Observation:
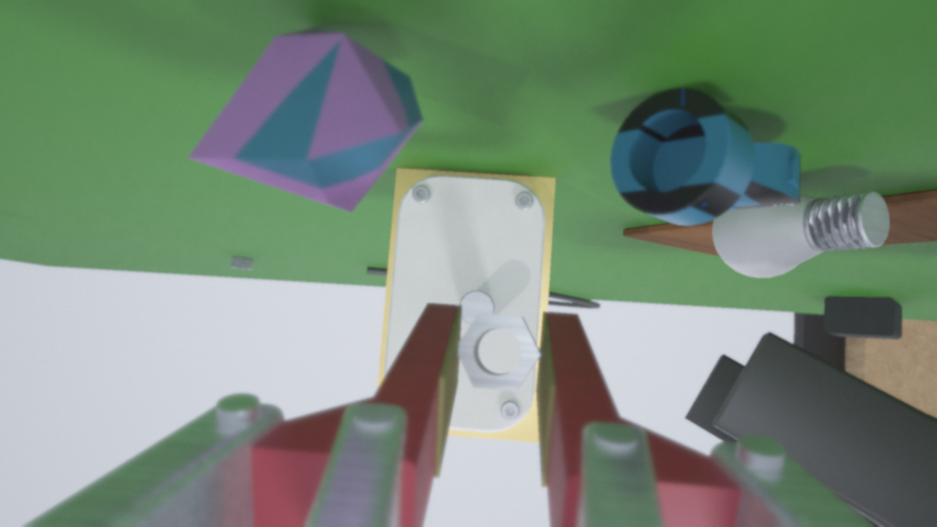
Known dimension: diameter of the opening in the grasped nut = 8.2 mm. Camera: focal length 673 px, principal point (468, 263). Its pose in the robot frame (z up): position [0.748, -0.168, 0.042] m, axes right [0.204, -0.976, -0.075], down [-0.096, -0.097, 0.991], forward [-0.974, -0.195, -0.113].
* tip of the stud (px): (476, 307)
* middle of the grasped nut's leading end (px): (500, 350)
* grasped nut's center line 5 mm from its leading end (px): (498, 351)
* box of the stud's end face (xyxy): [459, 290, 494, 325]
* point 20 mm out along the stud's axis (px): (472, 302)
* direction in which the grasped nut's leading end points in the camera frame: [0.14, 0.11, 0.98]
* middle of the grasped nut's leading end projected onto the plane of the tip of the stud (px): (500, 349)
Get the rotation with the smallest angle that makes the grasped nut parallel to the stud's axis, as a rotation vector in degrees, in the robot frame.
[0, 1, -5]
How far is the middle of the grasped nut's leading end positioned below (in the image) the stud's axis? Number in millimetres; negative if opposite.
9
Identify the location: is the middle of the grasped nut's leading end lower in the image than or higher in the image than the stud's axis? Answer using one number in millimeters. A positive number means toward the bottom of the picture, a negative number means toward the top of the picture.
9
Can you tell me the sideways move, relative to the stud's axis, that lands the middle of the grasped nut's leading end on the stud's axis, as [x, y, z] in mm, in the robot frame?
[-1.5, 5.7, -8.6]
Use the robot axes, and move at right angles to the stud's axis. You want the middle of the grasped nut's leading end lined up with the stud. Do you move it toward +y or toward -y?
+y
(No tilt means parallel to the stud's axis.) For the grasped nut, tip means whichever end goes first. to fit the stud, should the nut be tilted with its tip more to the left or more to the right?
left
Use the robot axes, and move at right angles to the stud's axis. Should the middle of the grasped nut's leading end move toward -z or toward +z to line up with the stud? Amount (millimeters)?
-z, 9 mm
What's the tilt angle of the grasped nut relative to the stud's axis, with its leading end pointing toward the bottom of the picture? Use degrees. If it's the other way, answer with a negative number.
0
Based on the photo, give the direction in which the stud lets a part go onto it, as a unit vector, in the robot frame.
[-0.97, -0.25, 0.00]
